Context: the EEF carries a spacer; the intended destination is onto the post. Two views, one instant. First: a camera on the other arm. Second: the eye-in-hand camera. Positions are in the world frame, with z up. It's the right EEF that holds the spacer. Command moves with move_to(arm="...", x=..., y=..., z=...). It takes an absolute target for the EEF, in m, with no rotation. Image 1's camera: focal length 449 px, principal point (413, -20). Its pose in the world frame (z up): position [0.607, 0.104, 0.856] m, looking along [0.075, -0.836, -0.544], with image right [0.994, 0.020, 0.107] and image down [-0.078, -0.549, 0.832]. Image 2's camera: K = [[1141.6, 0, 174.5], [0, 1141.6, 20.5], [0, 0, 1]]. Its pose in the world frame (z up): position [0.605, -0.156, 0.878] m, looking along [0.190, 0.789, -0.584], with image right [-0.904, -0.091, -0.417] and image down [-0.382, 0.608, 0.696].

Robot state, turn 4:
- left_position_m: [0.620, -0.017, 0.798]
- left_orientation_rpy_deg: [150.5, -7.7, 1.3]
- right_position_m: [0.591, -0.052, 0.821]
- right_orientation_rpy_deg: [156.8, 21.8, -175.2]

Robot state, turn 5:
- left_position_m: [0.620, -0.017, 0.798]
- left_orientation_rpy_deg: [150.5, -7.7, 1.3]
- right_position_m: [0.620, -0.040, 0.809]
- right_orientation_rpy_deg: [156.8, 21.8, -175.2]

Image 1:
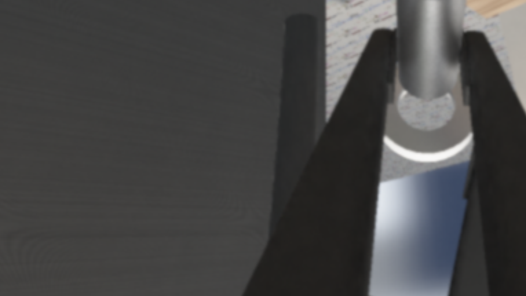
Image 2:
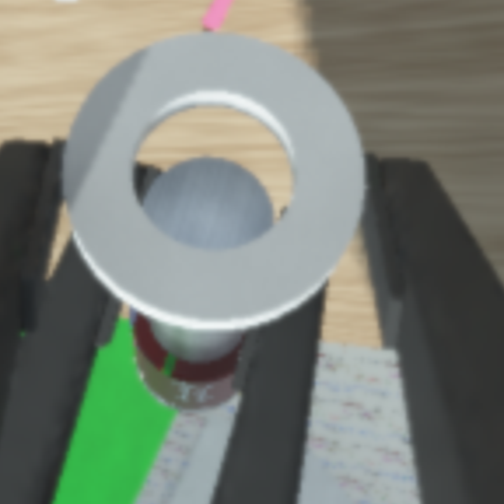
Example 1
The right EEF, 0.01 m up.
move_to(arm="right", x=0.620, y=-0.040, z=0.819)

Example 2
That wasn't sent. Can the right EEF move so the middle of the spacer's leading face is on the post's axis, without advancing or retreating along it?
move_to(arm="right", x=0.620, y=-0.040, z=0.809)

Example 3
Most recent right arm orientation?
[156.8, 21.8, -175.2]

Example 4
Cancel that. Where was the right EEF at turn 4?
[0.591, -0.052, 0.821]
